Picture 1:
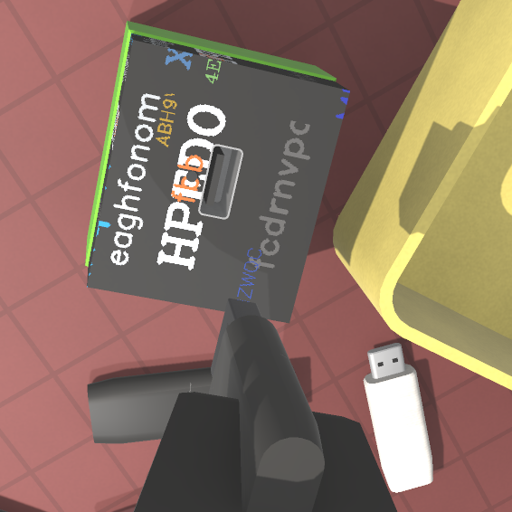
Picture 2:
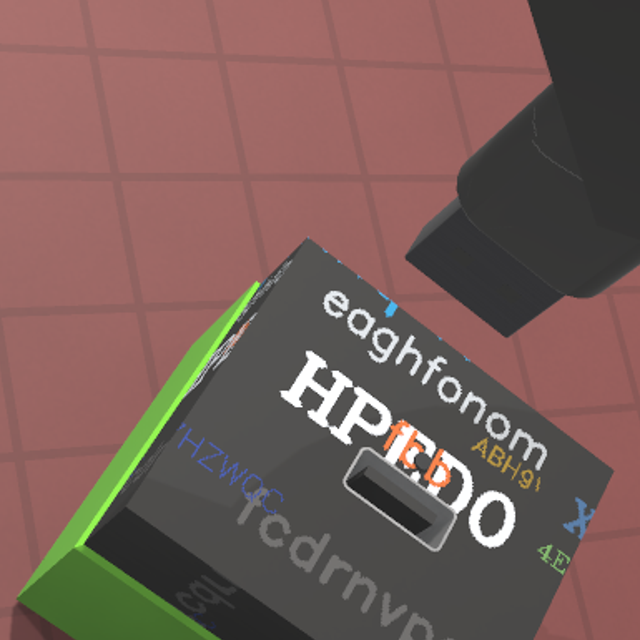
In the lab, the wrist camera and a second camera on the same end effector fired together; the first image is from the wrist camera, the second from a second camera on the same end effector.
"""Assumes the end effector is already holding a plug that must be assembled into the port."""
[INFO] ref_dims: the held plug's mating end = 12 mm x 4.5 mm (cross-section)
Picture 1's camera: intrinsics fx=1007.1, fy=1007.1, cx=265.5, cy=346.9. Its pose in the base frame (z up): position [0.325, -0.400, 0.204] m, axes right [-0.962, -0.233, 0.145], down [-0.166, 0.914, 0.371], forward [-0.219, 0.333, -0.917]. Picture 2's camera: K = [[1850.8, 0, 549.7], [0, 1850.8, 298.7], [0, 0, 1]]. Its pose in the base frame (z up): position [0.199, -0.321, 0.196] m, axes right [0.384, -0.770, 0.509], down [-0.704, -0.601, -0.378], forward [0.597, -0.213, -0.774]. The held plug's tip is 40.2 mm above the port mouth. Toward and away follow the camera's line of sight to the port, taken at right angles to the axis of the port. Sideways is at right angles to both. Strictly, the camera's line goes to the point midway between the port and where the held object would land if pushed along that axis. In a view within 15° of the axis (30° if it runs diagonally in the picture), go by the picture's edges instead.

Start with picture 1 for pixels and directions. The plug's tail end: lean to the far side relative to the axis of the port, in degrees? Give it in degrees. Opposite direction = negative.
0
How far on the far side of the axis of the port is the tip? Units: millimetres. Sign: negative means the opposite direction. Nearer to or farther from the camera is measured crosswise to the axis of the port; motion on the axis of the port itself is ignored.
13.0
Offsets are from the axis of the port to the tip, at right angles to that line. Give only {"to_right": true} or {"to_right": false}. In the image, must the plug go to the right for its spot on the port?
{"to_right": true}
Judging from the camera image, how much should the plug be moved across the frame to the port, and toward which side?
7.2 mm toward the right
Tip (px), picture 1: (233, 336)
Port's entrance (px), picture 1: (220, 182)
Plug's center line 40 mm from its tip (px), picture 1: (272, 462)
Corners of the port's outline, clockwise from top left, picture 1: (214, 145), (242, 151), (226, 218), (199, 212)
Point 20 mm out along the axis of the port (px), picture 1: (233, 209)
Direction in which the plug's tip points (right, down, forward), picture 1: [-0.14, -0.37, 0.92]
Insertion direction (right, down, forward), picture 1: [-0.14, -0.37, 0.92]
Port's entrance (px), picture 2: (400, 499)
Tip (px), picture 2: (465, 282)
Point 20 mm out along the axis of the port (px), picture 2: (489, 440)
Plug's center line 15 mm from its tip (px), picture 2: (550, 214)
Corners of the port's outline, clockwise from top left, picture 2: (365, 447), (455, 514), (436, 551), (343, 483)
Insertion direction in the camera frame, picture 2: [-0.51, 0.38, 0.77]
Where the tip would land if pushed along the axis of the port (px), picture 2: (287, 426)
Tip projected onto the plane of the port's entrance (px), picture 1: (208, 259)
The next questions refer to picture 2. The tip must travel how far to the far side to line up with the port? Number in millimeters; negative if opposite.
6.1
